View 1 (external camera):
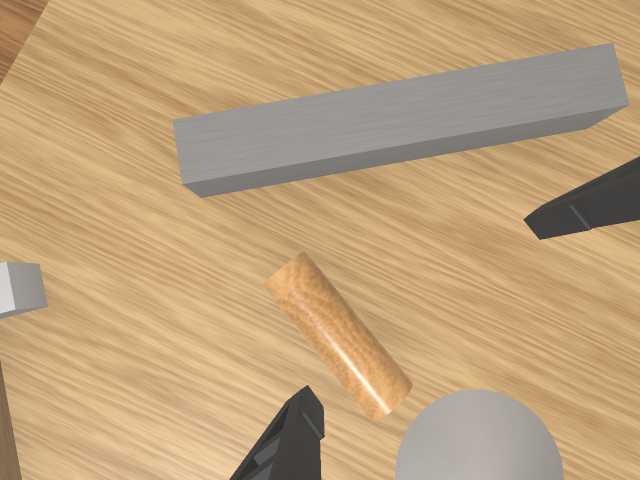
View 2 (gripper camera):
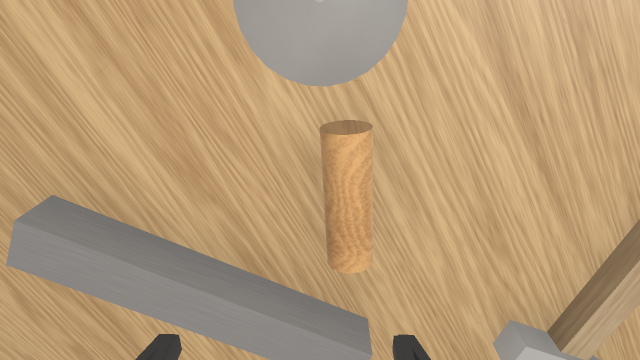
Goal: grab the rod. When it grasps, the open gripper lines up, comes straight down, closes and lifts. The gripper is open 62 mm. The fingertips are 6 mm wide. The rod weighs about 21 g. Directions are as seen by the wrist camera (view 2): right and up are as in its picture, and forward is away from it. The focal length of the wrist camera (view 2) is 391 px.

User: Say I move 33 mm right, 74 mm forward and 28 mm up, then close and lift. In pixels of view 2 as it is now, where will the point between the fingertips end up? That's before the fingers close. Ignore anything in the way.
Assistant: (367, 219)

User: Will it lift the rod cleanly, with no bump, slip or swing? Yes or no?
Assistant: No

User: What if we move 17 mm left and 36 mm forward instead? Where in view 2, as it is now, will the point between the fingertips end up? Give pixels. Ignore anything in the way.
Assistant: (249, 303)
